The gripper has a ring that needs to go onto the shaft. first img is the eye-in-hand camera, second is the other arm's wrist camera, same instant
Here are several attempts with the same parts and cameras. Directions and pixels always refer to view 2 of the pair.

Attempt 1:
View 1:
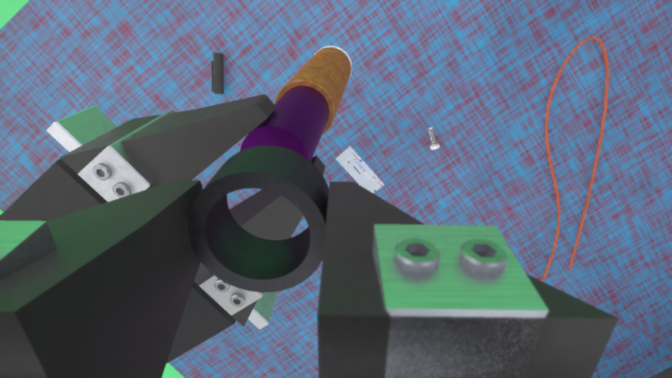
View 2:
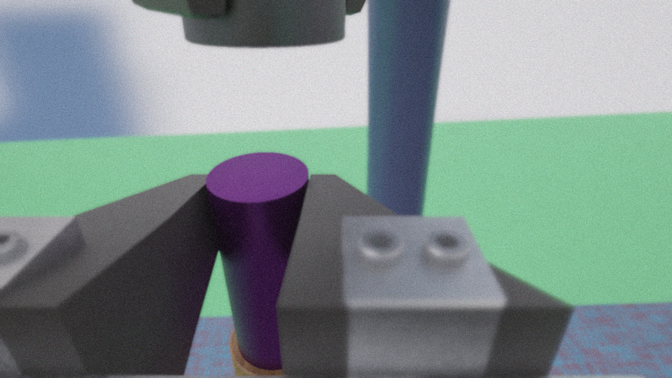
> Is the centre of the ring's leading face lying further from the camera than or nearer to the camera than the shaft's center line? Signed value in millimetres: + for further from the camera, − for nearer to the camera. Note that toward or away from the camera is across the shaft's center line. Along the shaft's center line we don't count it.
+5
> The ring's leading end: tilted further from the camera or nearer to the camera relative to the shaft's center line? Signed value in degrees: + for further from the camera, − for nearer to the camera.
-5
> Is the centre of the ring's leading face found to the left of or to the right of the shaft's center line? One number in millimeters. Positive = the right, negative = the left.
+5
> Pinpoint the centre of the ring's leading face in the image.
[267, 37]
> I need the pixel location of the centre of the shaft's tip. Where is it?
[258, 174]
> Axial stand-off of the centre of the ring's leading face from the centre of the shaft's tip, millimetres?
29 mm

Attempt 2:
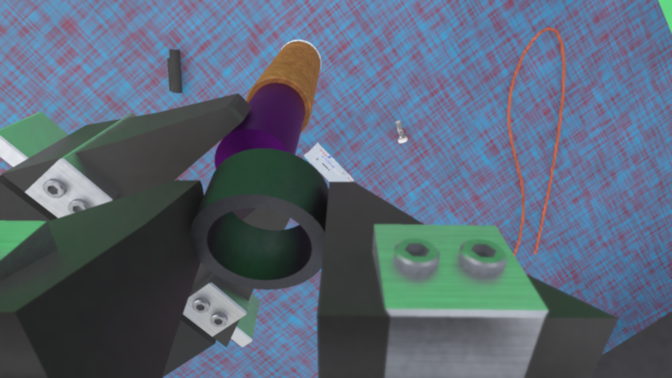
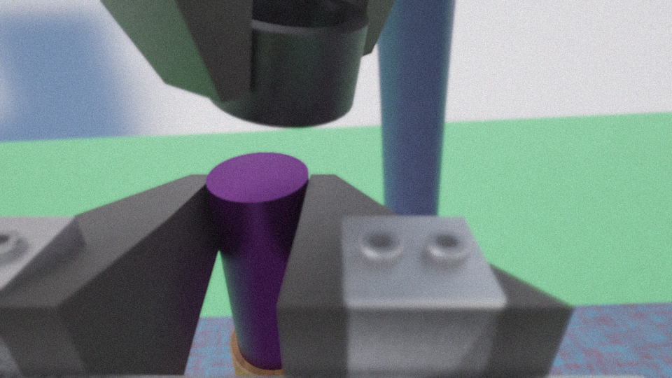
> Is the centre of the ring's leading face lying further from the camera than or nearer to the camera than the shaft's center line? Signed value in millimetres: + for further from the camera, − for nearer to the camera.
+4
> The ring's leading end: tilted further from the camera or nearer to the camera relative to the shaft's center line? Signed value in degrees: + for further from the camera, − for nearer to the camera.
+8
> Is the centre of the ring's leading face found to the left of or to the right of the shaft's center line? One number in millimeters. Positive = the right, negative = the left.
+7
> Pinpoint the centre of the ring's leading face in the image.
[281, 91]
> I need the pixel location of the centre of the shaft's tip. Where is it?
[258, 174]
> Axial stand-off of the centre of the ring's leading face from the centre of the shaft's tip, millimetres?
18 mm
